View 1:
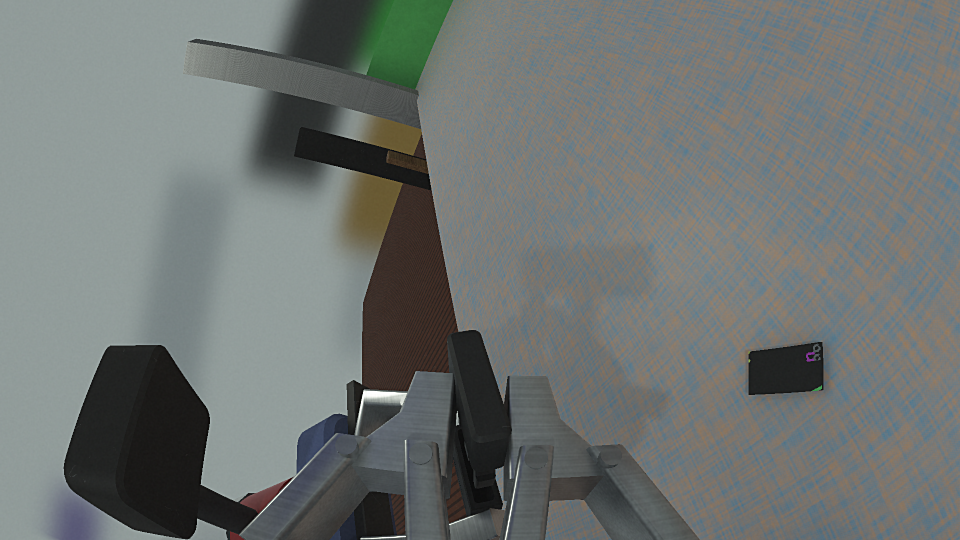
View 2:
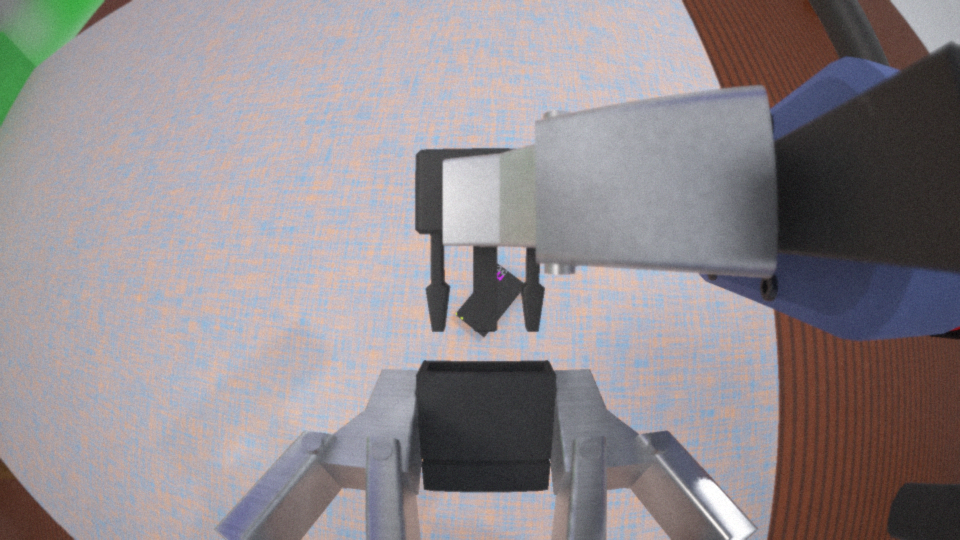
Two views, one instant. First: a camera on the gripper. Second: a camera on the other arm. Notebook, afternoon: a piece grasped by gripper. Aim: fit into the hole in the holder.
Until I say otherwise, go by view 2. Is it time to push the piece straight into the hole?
Yes. It's lined up and straight, so guide it straight in.
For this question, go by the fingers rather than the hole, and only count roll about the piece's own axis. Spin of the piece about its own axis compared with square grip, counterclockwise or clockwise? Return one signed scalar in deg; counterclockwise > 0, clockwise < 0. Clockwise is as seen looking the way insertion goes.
15
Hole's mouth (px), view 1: (474, 463)
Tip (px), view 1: (475, 452)
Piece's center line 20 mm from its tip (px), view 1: (475, 420)
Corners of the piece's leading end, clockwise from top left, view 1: (458, 421), (474, 417), (493, 485), (475, 489)
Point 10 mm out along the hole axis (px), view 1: (475, 451)
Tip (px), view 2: (485, 329)
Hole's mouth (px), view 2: (486, 367)
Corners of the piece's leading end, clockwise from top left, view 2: (434, 326), (535, 326), (539, 331), (431, 332)
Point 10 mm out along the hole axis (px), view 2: (486, 324)
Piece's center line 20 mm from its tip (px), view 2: (485, 238)
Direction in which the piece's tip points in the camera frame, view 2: [0.00, 1.00, 0.07]
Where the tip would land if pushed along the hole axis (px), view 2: (485, 367)
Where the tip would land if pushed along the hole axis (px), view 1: (474, 463)
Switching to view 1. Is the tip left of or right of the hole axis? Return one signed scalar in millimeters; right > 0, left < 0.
0.0
